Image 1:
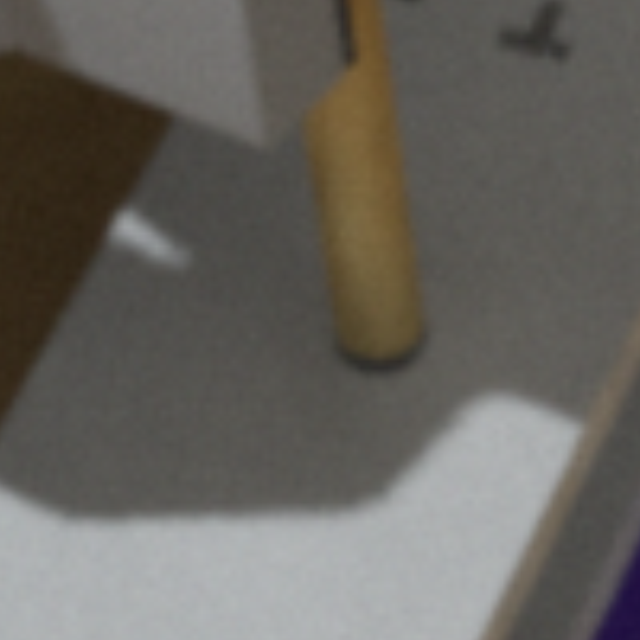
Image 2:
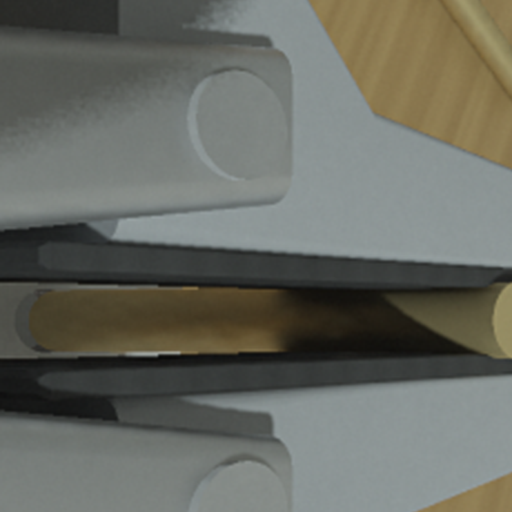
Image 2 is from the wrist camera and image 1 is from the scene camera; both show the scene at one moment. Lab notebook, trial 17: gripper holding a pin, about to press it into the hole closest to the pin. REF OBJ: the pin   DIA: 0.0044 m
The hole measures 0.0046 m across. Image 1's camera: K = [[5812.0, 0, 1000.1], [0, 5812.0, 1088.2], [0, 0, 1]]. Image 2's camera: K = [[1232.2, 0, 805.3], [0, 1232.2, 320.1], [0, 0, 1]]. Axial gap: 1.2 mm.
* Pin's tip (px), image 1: [379, 322]
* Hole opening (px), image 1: [380, 338]
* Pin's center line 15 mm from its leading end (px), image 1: [349, 115]
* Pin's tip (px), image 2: [58, 320]
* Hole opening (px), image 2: [46, 320]
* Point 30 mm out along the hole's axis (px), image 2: [361, 320]
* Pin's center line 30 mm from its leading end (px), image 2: [376, 320]
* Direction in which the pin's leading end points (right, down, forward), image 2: [-0.91, 0.00, 0.43]
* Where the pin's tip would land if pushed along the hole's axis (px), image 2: [47, 320]
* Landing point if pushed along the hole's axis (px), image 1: [381, 338]
